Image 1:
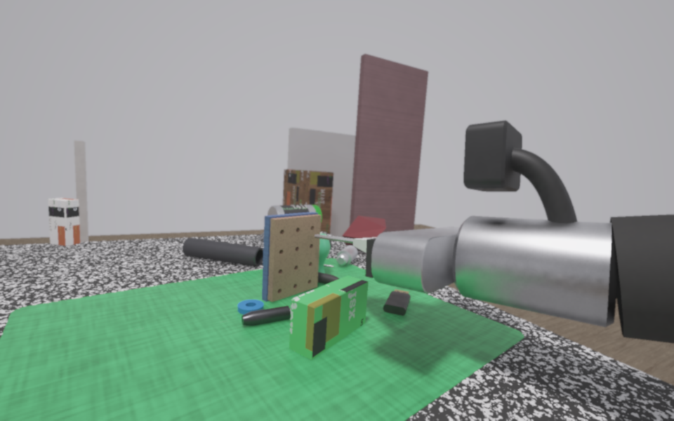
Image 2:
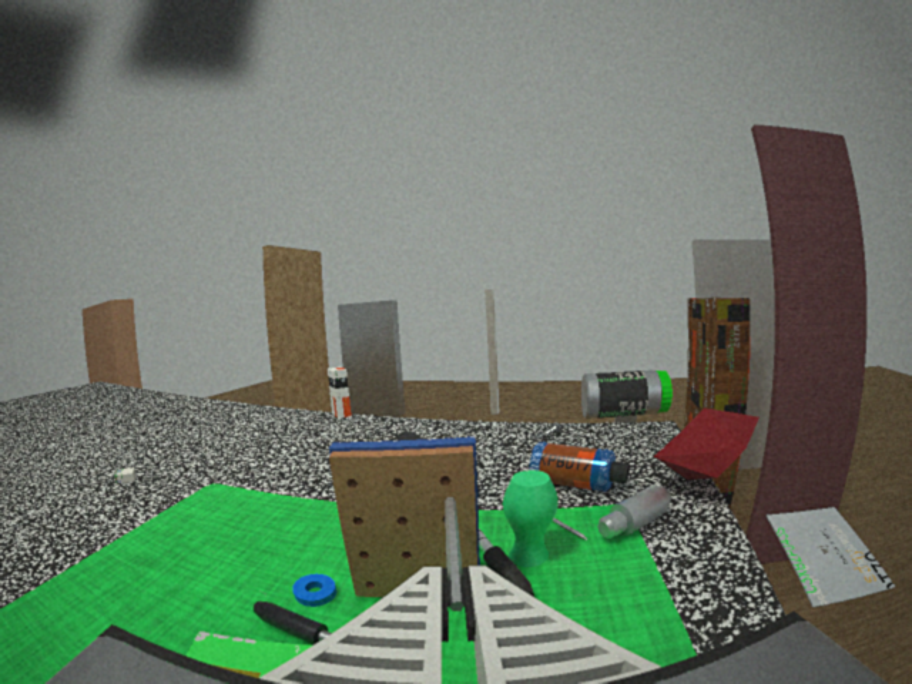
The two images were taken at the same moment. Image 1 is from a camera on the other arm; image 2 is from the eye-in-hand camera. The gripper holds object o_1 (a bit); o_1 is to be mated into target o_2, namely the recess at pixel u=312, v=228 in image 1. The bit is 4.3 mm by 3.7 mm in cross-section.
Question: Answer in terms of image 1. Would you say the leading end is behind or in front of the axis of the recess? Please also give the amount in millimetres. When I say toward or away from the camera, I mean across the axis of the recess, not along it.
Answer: 4 mm behind
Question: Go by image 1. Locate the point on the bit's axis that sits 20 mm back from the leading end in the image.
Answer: (330, 238)
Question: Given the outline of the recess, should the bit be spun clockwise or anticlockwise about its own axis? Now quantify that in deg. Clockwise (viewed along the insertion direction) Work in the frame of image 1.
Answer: Can't tell exactly from this view: probably between 22° clockwise and 14° anticlockwise. I'd look again from closer, or from another side.
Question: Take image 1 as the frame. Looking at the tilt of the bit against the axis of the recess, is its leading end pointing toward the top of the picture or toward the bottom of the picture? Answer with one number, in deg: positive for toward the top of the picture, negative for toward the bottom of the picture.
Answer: -5
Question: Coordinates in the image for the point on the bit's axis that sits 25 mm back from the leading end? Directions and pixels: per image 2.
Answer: (452, 530)
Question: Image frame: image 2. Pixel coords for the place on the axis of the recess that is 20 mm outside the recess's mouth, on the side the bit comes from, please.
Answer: (445, 505)
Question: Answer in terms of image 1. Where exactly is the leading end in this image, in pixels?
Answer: (315, 236)
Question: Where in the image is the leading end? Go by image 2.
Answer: (450, 501)
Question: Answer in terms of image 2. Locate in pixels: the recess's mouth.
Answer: (445, 480)
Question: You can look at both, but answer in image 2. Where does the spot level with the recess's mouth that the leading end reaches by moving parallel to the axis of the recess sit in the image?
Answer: (450, 497)
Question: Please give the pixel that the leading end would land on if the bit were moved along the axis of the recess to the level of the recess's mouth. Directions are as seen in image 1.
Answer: (313, 235)
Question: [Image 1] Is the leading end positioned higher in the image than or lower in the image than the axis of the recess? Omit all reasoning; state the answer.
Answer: Lower
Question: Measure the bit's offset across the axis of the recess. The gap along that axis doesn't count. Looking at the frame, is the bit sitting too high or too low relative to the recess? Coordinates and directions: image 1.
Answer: Too low
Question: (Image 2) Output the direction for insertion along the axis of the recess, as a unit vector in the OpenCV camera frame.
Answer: [0.00, -0.08, 1.00]
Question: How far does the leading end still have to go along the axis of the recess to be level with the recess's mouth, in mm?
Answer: 3 mm
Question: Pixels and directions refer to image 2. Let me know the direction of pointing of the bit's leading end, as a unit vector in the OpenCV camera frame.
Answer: [0.00, 0.00, 1.00]
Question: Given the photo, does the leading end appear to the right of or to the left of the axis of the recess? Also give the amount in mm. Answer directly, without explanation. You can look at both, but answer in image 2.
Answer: 2 mm right
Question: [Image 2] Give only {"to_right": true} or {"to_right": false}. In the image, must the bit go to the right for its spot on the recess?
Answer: {"to_right": false}
